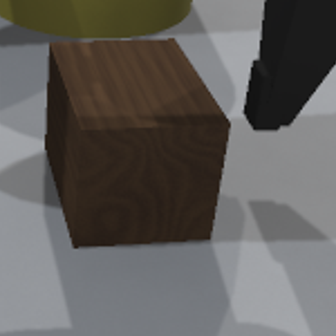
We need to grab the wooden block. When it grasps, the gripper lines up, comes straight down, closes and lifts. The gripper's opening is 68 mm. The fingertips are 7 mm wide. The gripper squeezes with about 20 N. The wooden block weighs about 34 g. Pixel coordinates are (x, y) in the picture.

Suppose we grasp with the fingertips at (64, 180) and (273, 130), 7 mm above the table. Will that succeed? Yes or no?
No
